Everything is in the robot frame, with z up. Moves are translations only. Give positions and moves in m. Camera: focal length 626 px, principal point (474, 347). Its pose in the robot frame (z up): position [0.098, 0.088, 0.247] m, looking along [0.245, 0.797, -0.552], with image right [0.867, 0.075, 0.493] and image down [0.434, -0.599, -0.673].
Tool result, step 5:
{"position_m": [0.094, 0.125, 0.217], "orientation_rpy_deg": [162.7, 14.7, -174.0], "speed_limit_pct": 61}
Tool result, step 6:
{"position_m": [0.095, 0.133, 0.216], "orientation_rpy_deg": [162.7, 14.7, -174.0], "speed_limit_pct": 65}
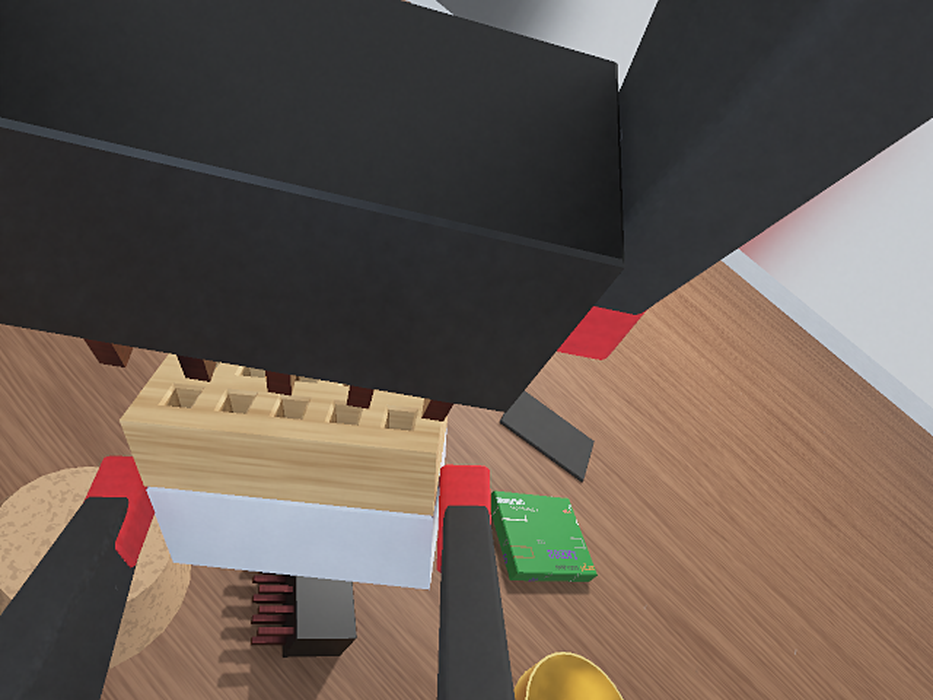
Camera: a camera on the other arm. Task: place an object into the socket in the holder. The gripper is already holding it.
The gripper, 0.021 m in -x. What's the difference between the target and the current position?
[-0.021, 0.000, 0.000]
